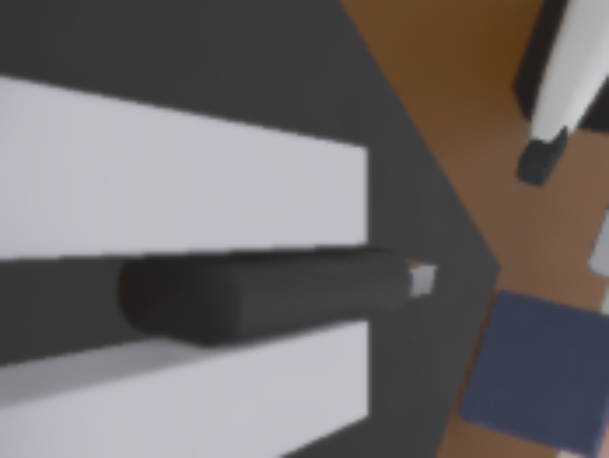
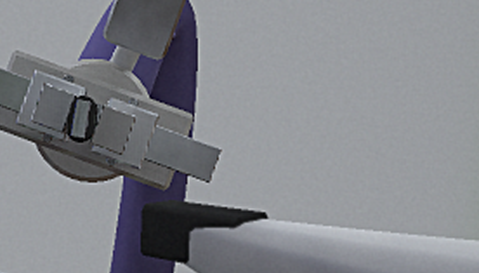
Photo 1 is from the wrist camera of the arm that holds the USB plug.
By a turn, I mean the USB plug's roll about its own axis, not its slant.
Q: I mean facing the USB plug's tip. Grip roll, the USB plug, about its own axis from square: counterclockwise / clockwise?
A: Counterclockwise
